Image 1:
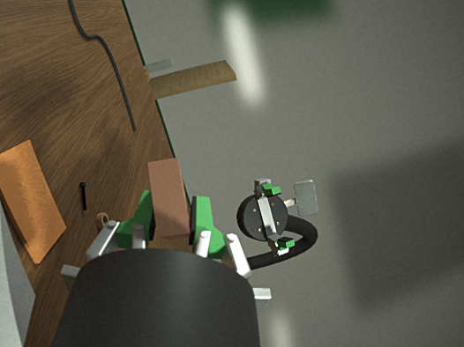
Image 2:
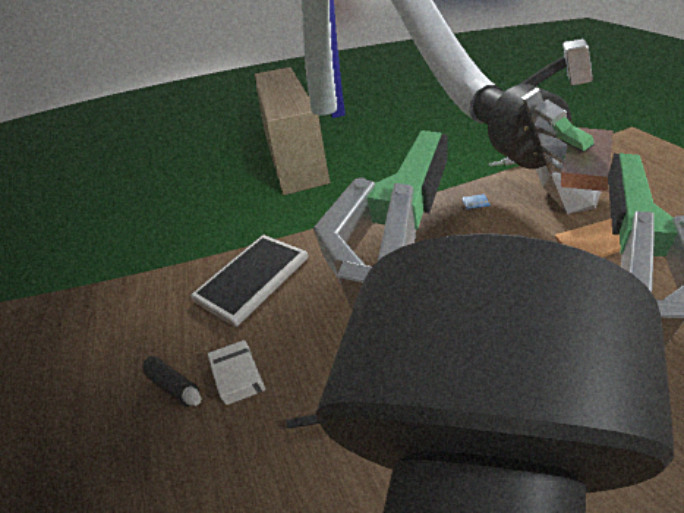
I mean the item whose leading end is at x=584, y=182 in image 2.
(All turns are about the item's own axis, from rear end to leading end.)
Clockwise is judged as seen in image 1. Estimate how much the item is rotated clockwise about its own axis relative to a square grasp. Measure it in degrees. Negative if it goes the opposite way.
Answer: -15

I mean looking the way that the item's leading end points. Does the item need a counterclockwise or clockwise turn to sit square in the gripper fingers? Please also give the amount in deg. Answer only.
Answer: 15° clockwise

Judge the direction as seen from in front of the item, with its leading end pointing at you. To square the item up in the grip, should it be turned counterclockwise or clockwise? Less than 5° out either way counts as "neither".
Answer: counterclockwise
